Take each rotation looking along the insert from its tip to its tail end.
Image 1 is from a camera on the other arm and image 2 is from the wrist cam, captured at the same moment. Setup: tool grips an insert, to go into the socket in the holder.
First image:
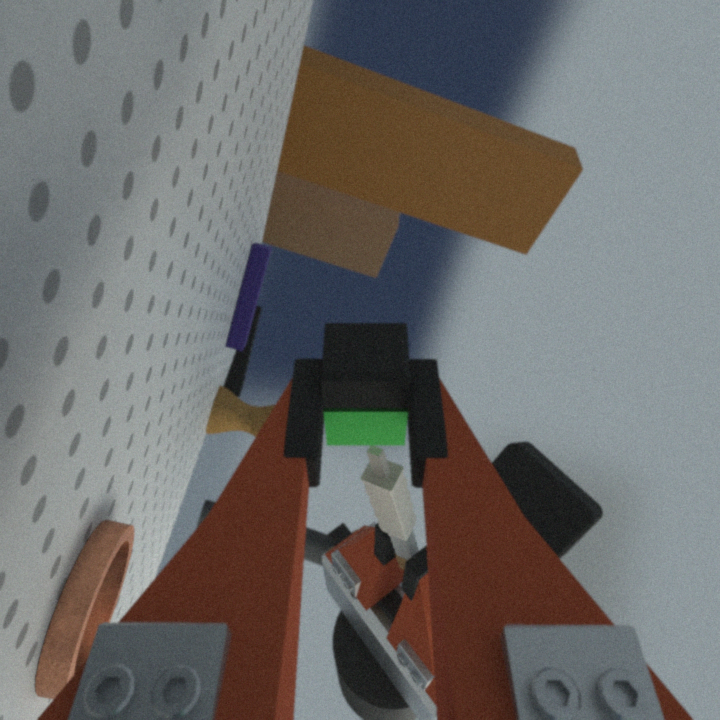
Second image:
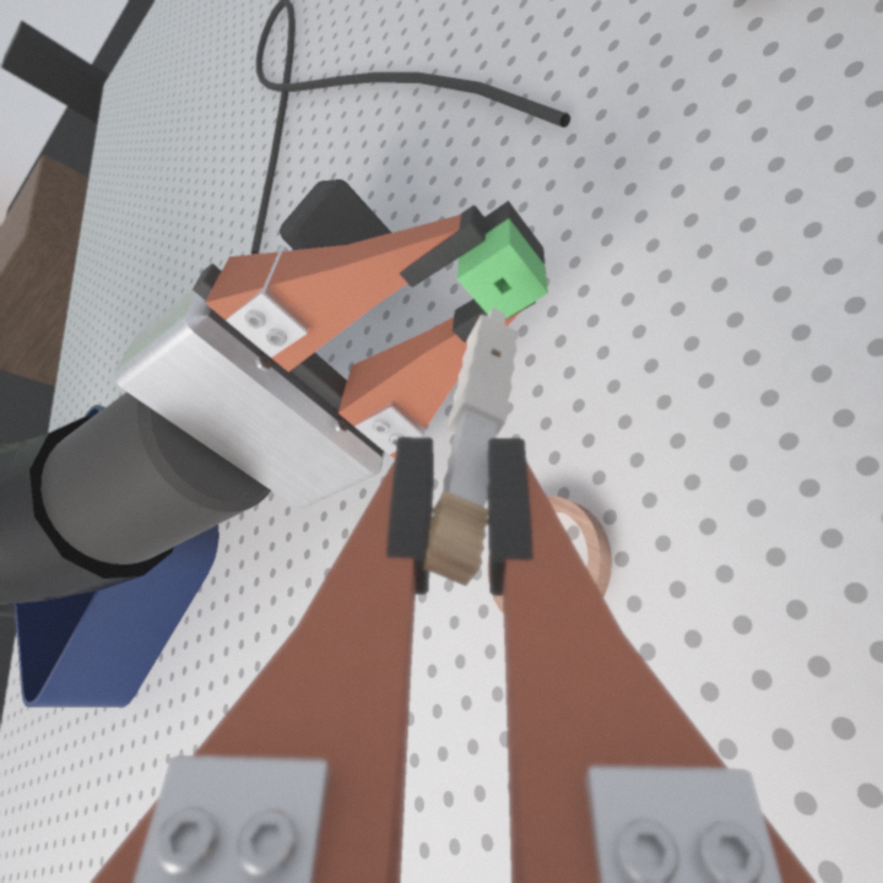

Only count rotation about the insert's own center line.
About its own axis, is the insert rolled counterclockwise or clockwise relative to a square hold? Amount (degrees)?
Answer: 25° counterclockwise
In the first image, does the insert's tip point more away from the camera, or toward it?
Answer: toward
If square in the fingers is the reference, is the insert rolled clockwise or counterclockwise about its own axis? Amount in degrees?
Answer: 25° counterclockwise
